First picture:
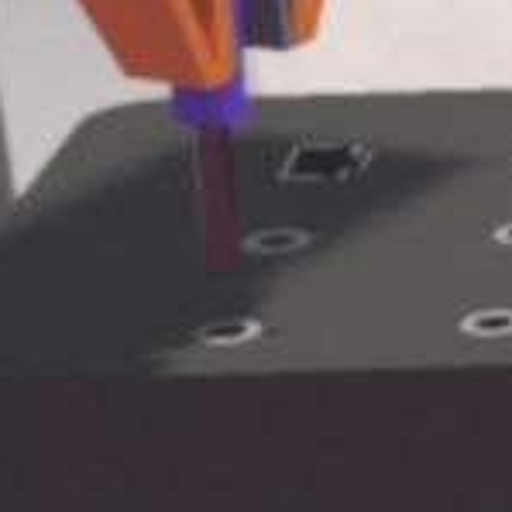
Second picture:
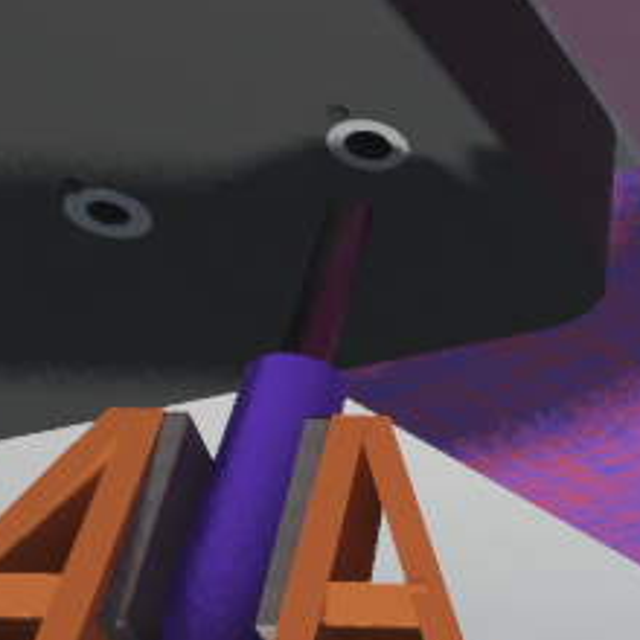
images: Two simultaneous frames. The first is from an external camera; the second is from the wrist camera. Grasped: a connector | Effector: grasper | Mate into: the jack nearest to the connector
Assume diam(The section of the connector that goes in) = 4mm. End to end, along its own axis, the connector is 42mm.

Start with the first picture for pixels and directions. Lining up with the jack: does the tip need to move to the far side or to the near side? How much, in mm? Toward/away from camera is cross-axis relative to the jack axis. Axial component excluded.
0.6 mm to the far side

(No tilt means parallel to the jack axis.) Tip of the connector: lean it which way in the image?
Right
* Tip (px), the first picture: (221, 270)
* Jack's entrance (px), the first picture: (226, 332)
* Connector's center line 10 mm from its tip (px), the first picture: (215, 185)
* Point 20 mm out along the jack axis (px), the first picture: (200, 162)
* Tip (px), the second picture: (352, 205)
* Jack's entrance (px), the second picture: (368, 145)
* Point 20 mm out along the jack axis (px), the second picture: (322, 333)
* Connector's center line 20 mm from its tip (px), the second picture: (289, 404)
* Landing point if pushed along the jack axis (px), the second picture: (368, 140)
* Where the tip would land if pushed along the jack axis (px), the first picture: (231, 333)

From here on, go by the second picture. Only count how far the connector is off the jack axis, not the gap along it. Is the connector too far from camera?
No

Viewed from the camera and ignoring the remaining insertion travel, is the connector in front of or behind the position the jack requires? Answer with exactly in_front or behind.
in_front
